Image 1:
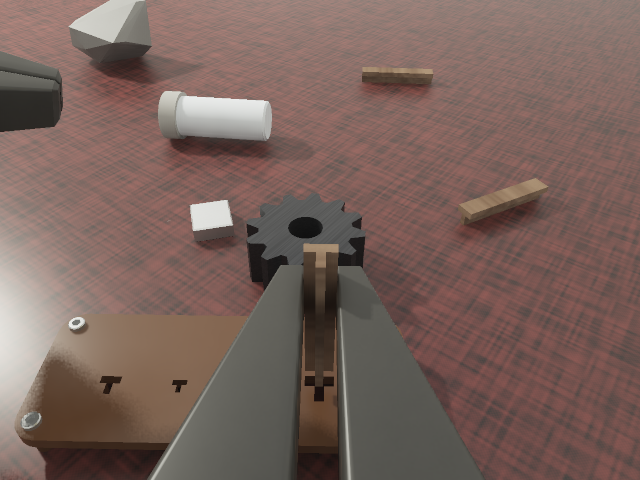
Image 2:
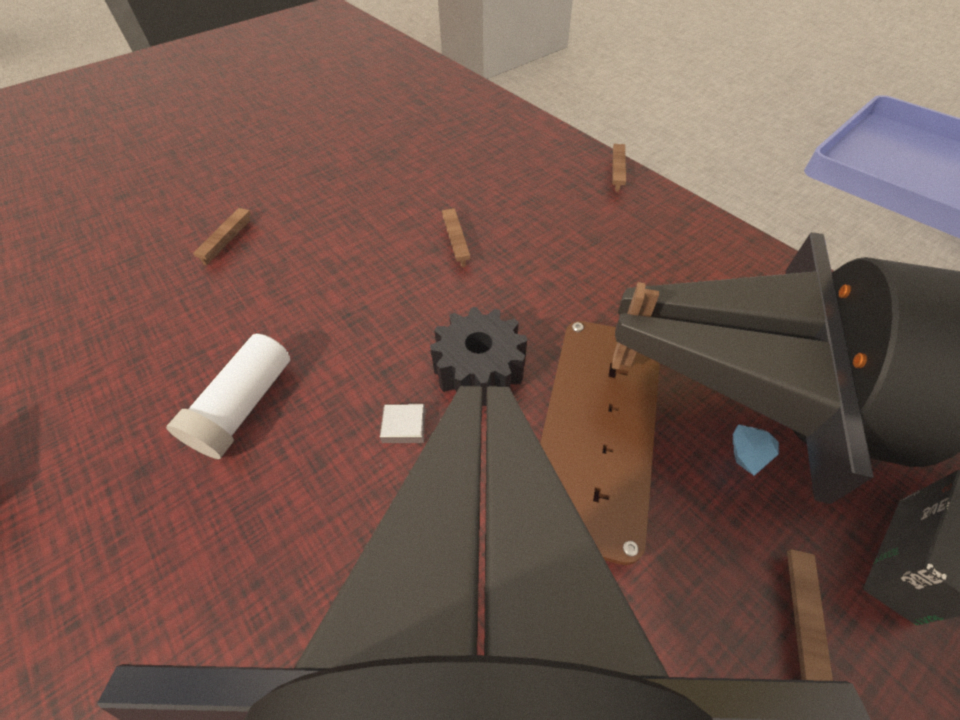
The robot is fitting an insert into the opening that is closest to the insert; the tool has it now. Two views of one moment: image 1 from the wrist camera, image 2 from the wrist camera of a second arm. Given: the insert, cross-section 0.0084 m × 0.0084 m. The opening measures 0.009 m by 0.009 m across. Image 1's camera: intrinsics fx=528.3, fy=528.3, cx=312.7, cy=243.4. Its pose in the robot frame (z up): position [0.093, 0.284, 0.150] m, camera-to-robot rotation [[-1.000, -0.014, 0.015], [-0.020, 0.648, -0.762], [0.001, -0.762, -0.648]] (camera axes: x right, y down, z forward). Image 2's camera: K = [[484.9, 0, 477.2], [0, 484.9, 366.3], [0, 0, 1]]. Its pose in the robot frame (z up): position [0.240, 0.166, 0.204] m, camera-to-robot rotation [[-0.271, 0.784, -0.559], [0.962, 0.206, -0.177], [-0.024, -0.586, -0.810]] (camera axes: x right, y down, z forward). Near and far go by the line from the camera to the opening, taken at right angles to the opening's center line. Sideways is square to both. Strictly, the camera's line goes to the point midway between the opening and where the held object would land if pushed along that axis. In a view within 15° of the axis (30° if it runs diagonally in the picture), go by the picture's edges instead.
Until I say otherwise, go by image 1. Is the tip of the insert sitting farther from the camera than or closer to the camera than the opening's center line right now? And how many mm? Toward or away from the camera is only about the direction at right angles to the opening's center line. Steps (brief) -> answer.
Image 1: lower end at [319, 374], opening at [319, 388]
Image 2: lower end at [621, 362], opening at [618, 371]
Let g be the gap along the axis, d the offset away from image 1's camera, and s the offset to the right in image 1
s ≈ -0.1 mm
In image 1 it looks 4.1 mm out along the axis: 0.56 g + 0.83 d = 4.1
In image 2 it looks 4.3 mm out along the axis: 0.61 g - 0.13 d + 0.78 s = 4.3
Solving: g = 7.2 mm, d = 0.1 mm
Answer: Farther, 0.1 mm
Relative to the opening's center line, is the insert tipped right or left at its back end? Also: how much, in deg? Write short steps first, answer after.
Lower end at [319, 374]
30 mm back along its center line: [320, 304]
If it were straight, that would be at [320, 304]
The difference has a component of 0.0 px right
At about 3.87 px/mm, that's 0.0 / 3.87 = 0.0 mm
Its back end leans asin(0.0 / 30) = 0° that way
Answer: 0°
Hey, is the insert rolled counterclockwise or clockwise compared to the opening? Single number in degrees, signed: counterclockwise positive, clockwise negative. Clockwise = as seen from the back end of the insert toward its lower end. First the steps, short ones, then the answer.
Across its lower end, its midline runs from [304, 374] to [333, 374]
Matched to the opening, that would run from [304, 374] to [333, 374]
So it's rolled about 0°
Answer: 0
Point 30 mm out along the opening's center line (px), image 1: [320, 323]
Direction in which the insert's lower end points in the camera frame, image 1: [0.00, 0.76, 0.65]
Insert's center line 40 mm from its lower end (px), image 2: [643, 303]
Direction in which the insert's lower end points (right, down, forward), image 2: [0.02, 0.59, 0.81]
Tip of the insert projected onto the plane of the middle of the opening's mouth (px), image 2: [618, 371]
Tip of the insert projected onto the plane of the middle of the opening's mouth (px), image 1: [318, 388]
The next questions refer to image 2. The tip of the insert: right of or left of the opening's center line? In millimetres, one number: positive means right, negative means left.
0.0
